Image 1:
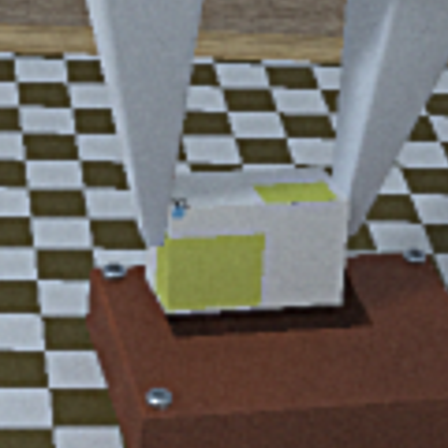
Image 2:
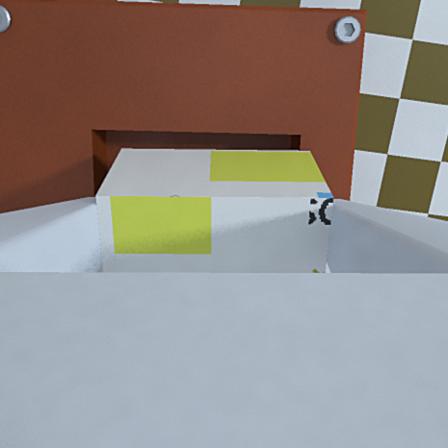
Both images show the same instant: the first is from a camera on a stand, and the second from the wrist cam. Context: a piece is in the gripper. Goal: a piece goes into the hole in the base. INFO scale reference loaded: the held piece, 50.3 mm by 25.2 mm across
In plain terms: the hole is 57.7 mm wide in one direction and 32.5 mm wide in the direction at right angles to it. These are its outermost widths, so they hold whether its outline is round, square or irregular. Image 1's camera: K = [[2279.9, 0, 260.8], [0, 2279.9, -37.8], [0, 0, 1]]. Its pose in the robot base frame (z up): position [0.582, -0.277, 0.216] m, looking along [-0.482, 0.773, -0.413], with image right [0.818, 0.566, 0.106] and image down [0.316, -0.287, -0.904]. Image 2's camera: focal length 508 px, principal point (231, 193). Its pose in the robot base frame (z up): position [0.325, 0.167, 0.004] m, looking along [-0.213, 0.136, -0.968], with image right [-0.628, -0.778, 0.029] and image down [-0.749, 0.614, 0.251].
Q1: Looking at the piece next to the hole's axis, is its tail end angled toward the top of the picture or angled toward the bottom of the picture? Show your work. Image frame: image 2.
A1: Leading end at (215, 192)
30 mm back along its center line: (215, 246)
If it were straight, that would be at (215, 226)
The difference has a component of 20.4 px toward the bottom of the picture
At about 4.26 px/mm, that's 20.4 / 4.26 = 4.8 mm
Its tail end leans asin(4.8 / 30) = 9° that way, so its leading end points toward the top of the picture
Final answer: Down

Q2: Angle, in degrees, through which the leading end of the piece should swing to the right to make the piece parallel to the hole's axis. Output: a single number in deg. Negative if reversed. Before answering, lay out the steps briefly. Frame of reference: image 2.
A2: Leading end at (215, 192)
30 mm back along its center line: (215, 246)
If it were straight, that would be at (215, 226)
The difference has a component of 0.7 px to the left
At about 4.51 px/mm, that's 0.7 / 4.51 = 0.2 mm
Its tail end leans asin(0.2 / 30) = 0° that way
Final answer: 0
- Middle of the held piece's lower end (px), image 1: (242, 290)
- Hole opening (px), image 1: (260, 299)
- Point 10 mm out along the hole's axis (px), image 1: (264, 269)
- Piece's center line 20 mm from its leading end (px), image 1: (247, 223)
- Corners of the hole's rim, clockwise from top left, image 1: (148, 273), (341, 263), (374, 326), (173, 338)
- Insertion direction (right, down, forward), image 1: [-0.11, 0.90, 0.41]
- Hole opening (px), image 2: (196, 189)
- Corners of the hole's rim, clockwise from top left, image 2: (91, 129), (301, 134), (294, 244), (96, 241)
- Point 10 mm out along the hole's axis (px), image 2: (194, 198)
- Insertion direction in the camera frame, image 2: [-0.03, -0.25, 0.97]
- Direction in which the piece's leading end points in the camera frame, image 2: [-0.02, -0.40, 0.92]
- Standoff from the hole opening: 3.4 mm
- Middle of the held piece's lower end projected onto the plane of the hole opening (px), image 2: (215, 189)
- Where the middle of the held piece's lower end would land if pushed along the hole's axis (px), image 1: (241, 300)
